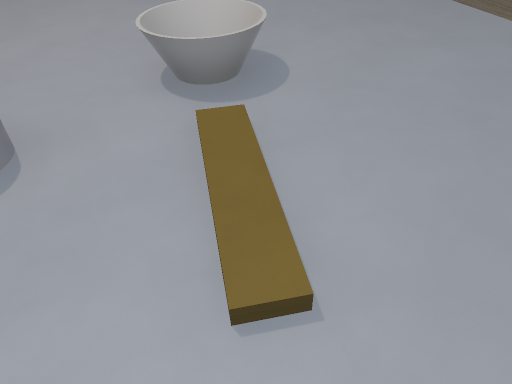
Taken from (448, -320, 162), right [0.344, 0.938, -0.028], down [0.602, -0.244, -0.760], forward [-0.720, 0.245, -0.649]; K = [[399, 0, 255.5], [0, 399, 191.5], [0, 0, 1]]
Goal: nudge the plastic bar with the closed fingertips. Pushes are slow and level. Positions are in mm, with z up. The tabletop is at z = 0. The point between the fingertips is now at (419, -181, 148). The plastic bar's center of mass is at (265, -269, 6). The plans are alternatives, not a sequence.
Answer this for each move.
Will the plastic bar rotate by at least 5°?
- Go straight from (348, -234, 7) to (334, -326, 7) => Yes
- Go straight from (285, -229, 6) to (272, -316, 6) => Yes
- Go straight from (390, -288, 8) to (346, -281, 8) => No
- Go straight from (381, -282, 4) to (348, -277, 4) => No
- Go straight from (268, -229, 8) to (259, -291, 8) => Yes
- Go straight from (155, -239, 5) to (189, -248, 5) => No
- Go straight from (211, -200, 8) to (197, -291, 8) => Yes
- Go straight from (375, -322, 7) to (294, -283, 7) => Yes
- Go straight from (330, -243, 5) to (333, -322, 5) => Yes
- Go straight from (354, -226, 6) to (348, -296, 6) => Yes
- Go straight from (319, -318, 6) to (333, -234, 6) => Yes
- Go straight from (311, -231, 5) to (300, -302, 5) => Yes
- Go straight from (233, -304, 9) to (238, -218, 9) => Yes
